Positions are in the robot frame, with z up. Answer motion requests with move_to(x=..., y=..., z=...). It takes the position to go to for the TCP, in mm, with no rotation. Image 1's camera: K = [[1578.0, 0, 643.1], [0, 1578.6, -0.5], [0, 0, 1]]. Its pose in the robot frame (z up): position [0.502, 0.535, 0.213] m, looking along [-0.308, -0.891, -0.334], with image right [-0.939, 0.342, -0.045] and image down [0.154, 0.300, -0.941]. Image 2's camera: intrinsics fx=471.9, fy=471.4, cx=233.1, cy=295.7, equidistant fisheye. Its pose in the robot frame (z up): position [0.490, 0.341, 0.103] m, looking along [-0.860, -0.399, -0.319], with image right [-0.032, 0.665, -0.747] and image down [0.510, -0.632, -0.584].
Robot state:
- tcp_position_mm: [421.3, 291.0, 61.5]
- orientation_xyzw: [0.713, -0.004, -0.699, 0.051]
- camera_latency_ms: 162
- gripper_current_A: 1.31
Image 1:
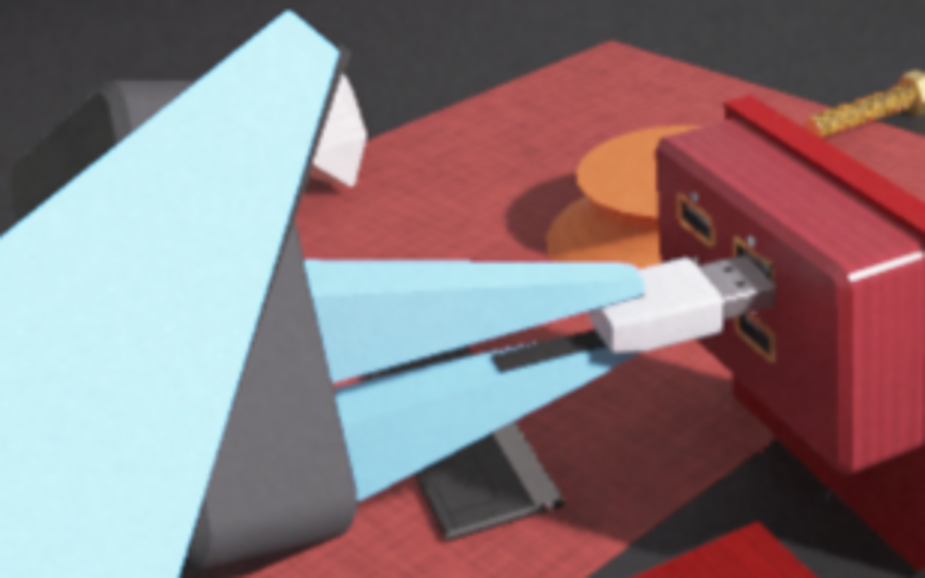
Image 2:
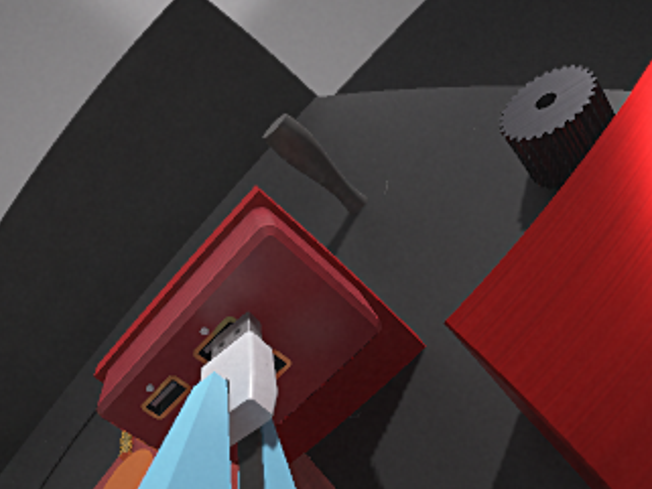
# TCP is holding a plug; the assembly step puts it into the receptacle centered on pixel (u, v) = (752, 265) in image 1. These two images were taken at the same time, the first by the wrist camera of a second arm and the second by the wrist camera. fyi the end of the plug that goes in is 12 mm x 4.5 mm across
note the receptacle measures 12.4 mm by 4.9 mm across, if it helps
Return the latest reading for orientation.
[0.713, -0.004, -0.699, 0.051]
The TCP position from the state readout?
[421.3, 291.0, 61.5]
